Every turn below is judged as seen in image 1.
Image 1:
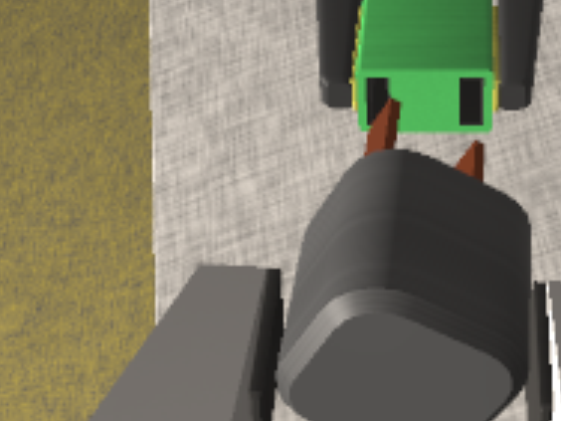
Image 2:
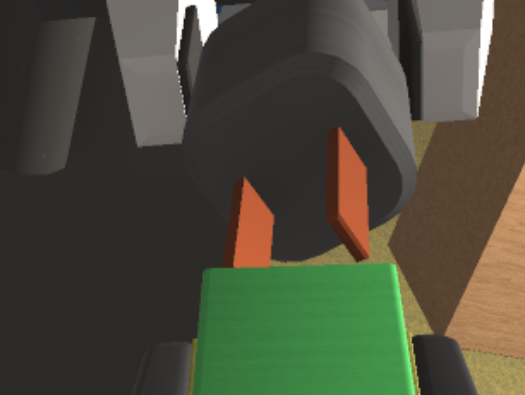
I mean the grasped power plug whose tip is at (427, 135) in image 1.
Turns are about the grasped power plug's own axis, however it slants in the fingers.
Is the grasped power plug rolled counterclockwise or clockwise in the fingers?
Clockwise
